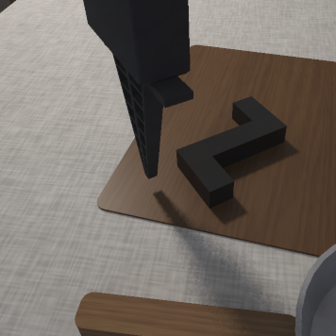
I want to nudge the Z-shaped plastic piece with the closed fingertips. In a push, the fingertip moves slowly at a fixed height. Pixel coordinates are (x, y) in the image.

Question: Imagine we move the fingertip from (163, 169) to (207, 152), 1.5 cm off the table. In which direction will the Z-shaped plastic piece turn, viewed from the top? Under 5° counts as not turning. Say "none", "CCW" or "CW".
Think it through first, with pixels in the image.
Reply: In the image, it goes mostly right.
The center of mass is at (232, 145). Projected to the push's height, it's at (233, 141).
The push's line passes through the center of mass.
Pushing right, through the center of mass, slides it with almost no turn.
Answer: none
